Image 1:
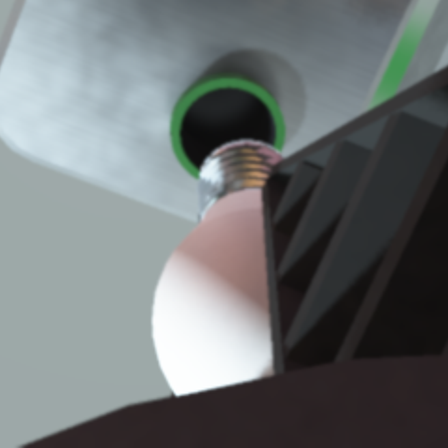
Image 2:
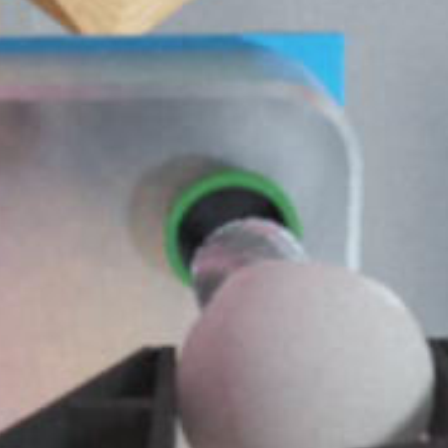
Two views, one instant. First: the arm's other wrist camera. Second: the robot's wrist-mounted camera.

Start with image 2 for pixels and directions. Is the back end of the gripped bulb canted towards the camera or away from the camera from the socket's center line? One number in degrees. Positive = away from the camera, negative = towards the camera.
1
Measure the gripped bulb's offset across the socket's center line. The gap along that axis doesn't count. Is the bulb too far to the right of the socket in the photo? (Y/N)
Y
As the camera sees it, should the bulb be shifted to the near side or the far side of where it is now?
the far side
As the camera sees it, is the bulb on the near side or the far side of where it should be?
the near side
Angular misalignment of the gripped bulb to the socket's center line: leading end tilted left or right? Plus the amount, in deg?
Left, 6°
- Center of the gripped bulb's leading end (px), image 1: (246, 182)
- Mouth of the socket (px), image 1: (227, 133)
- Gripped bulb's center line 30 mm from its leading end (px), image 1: (265, 325)
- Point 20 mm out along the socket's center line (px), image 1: (241, 185)
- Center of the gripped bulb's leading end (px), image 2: (248, 272)
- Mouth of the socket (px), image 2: (232, 239)
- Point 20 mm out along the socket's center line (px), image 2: (243, 298)
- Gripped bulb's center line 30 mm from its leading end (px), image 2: (306, 392)
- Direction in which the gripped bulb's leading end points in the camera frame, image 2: [-0.11, -0.14, 0.98]
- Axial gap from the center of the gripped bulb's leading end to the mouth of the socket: 15.9 mm
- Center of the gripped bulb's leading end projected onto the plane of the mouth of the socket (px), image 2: (239, 228)
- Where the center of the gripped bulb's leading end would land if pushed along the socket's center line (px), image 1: (234, 141)
